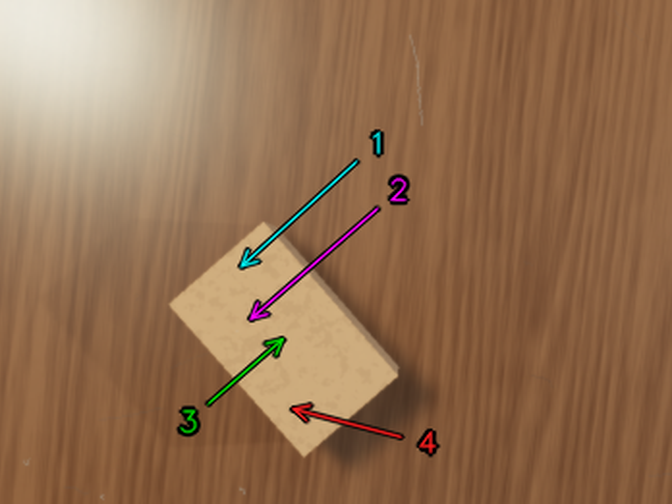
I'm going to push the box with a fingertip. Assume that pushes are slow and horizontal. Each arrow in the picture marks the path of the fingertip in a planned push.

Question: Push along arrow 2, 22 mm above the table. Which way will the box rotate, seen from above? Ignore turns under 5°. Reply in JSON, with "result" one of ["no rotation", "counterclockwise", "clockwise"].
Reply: {"result": "counterclockwise"}
